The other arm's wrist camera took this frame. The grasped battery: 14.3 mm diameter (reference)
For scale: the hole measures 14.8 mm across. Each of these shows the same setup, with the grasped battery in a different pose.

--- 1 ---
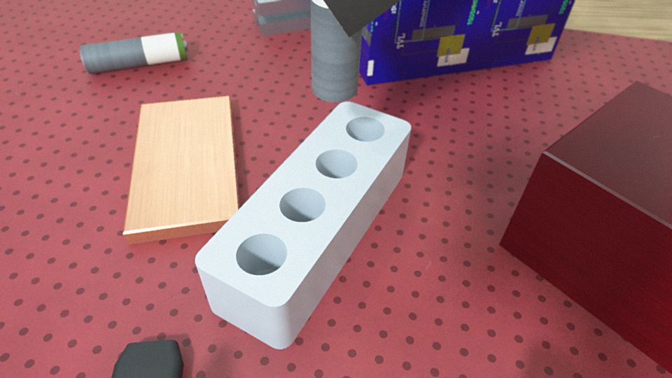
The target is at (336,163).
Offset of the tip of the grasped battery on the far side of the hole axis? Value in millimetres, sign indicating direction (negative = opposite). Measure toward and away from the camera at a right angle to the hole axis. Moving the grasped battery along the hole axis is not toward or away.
4.5

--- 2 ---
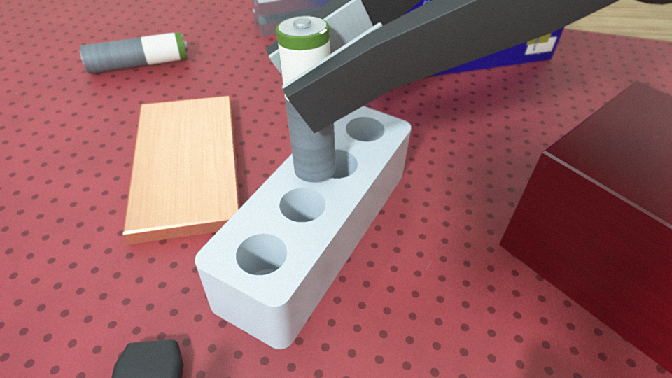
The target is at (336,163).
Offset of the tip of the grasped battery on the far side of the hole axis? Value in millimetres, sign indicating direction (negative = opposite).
-4.0

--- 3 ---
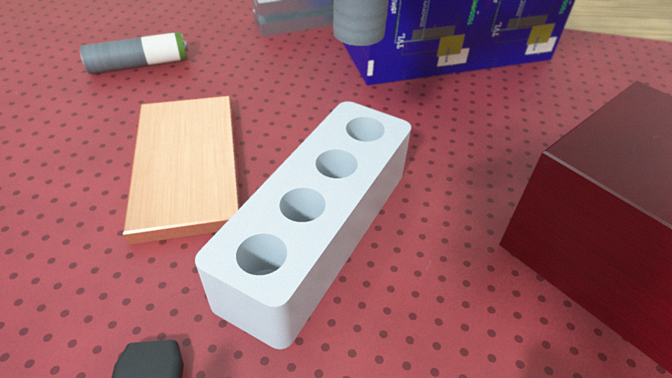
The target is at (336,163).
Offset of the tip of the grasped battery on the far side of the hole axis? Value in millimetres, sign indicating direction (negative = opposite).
2.6

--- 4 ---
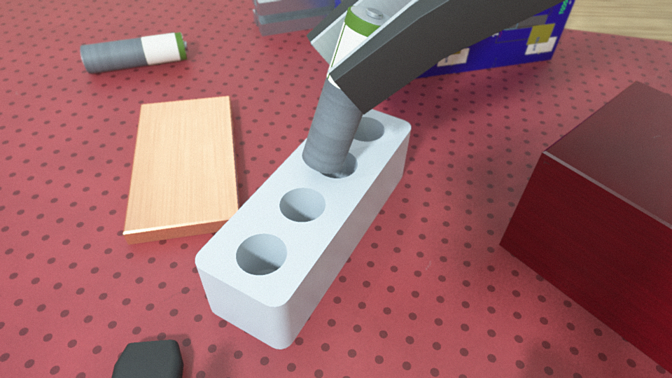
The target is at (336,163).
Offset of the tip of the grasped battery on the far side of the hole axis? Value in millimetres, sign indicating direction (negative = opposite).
-4.0

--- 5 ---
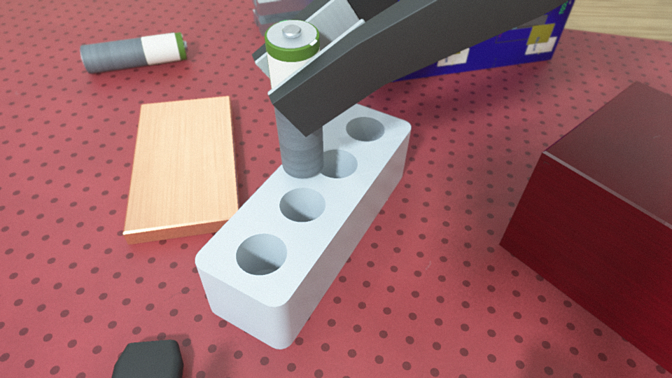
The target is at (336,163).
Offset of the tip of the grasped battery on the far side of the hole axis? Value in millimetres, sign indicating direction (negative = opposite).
-1.6

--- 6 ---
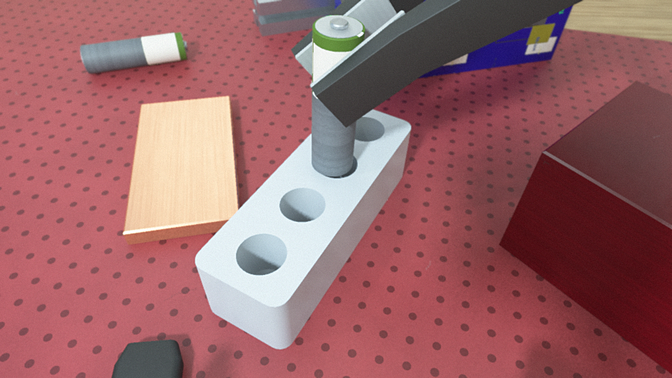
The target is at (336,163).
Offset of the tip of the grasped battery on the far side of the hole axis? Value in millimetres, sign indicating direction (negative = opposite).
-0.5

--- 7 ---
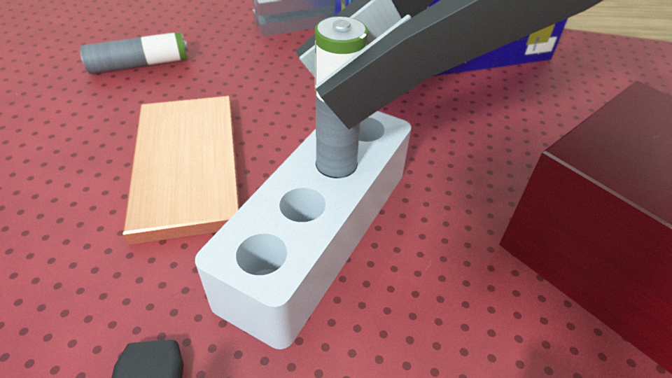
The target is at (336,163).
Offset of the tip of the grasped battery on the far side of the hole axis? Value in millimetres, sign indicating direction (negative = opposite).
0.0

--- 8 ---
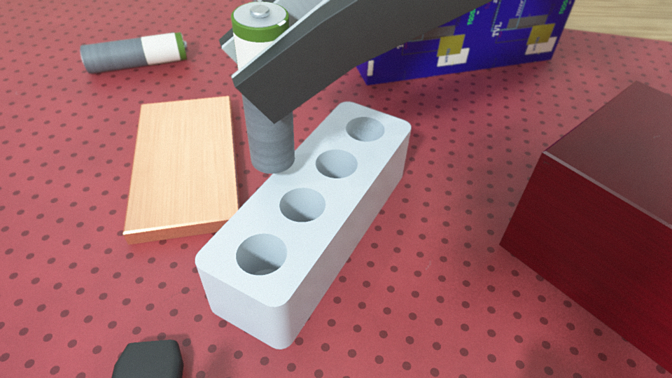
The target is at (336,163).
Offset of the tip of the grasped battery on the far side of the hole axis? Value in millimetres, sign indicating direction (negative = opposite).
-4.3
